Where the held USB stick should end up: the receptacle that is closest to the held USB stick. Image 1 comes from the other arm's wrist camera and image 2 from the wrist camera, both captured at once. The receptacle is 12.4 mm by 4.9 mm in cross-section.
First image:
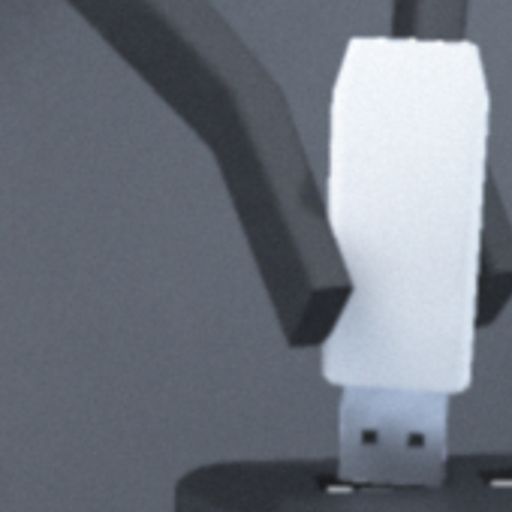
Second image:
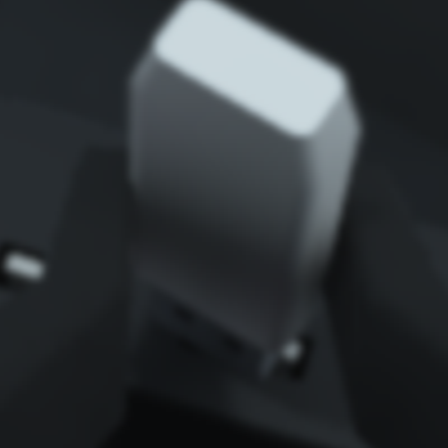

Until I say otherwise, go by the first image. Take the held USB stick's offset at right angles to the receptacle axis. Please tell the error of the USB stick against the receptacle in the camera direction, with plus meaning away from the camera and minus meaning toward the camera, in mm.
+1 mm
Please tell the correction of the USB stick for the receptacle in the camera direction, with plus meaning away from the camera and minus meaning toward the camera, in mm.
-1 mm
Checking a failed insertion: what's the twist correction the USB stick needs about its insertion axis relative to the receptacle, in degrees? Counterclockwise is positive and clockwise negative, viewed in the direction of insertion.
15°
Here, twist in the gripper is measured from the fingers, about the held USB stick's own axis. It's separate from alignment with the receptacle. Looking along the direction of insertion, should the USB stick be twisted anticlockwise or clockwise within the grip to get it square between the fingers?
anticlockwise
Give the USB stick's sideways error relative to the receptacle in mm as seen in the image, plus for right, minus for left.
+3 mm
